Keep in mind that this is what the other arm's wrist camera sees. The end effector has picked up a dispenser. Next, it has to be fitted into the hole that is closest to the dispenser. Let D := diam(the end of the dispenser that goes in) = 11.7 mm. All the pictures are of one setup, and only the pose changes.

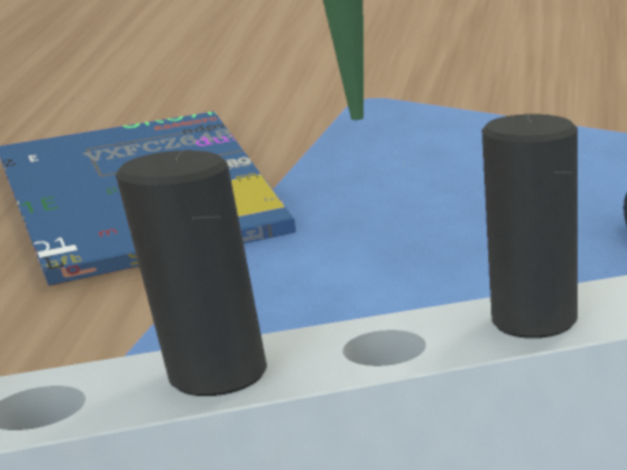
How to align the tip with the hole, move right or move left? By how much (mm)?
0 mm

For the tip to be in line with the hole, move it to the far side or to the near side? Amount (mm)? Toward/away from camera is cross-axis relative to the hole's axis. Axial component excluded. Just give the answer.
0 mm

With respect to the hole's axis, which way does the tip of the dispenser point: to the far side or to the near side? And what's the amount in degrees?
0°

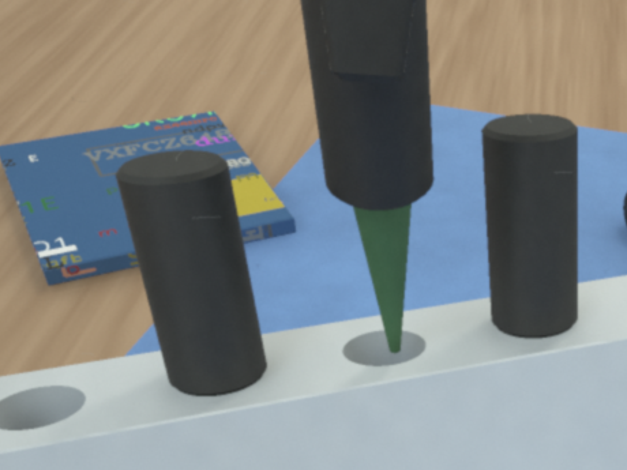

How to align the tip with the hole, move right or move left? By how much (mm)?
left, 2 mm

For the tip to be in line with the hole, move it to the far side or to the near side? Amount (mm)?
far side, 3 mm

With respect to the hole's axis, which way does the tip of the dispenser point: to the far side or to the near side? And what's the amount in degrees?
far side, 16°

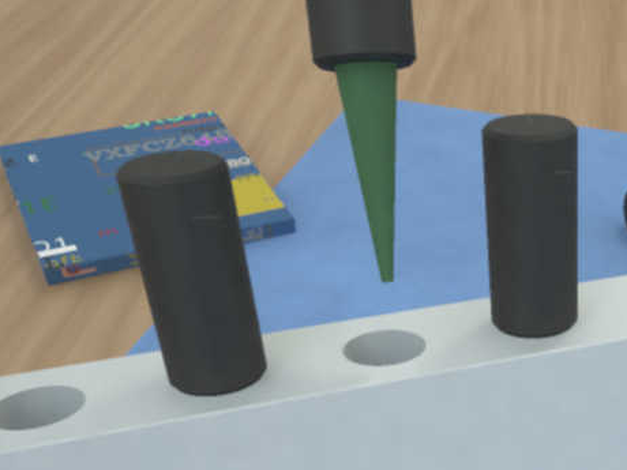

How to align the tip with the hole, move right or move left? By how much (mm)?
left, 2 mm

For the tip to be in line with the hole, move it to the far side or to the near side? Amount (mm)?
far side, 6 mm

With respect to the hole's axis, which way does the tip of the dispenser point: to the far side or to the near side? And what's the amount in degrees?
near side, 18°

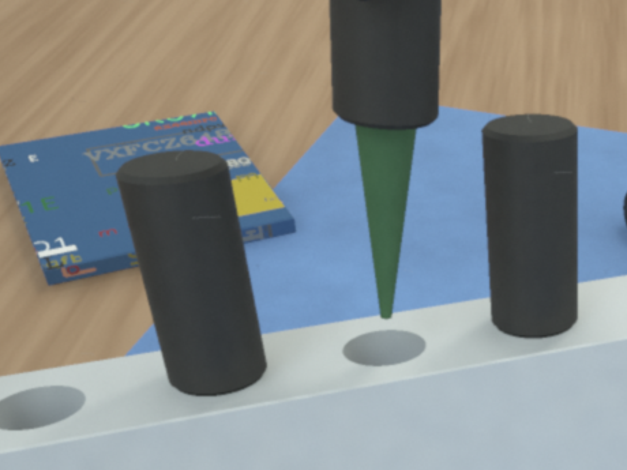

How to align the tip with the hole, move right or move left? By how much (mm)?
left, 1 mm

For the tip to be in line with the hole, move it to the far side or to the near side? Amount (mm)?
far side, 2 mm

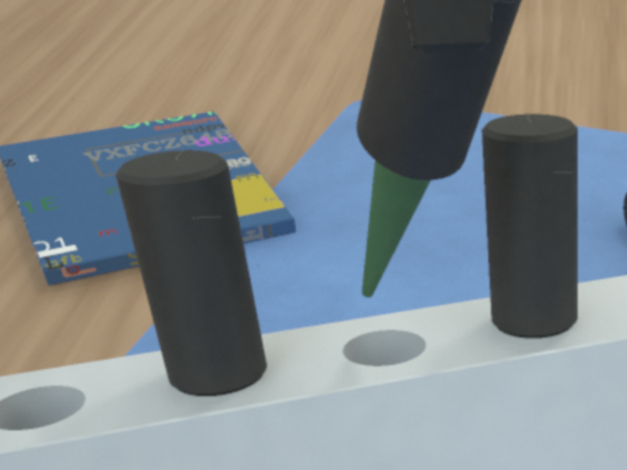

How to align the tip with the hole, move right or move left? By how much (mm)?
right, 2 mm

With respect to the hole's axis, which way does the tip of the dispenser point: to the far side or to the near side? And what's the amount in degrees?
far side, 28°

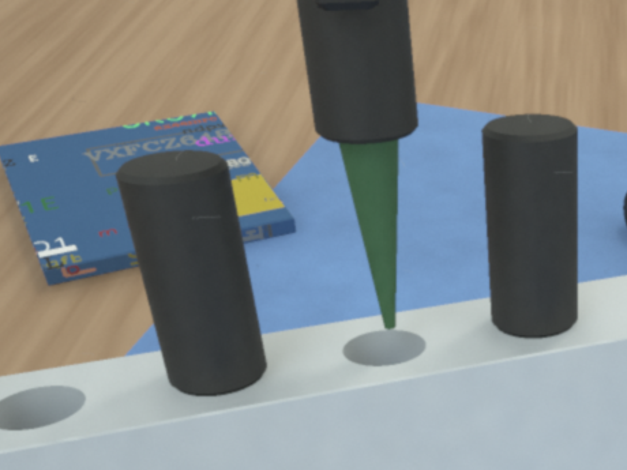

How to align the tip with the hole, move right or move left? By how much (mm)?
left, 2 mm

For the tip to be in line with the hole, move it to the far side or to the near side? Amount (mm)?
0 mm

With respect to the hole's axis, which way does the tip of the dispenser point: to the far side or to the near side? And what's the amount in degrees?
0°

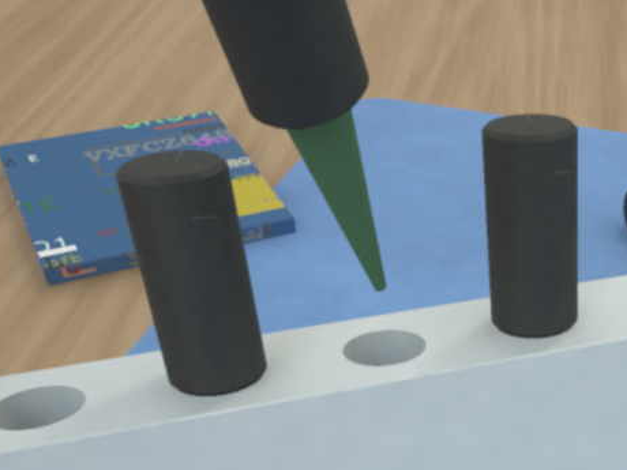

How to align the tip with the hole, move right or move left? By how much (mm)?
left, 1 mm

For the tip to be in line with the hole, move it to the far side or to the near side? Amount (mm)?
far side, 17 mm

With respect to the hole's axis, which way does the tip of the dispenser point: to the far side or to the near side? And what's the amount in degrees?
far side, 19°

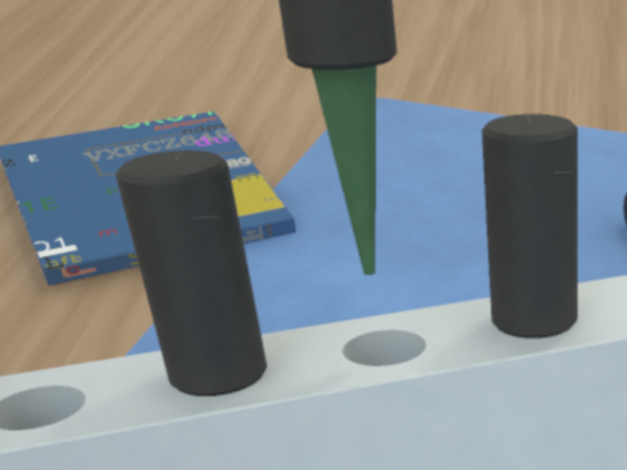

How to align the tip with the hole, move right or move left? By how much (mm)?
right, 1 mm

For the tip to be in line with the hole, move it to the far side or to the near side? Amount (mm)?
far side, 3 mm

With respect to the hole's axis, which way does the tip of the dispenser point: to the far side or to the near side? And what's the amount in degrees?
0°
